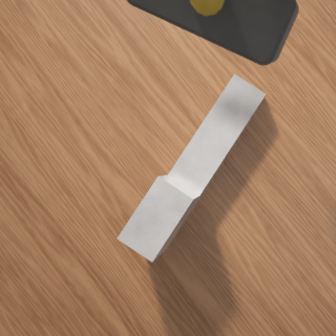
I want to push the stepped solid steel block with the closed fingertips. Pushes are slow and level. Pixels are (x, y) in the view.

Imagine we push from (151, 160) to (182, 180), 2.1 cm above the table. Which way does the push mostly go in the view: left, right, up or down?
right

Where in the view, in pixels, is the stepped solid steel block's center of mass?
(185, 181)

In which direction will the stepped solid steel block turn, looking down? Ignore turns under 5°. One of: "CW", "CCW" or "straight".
straight
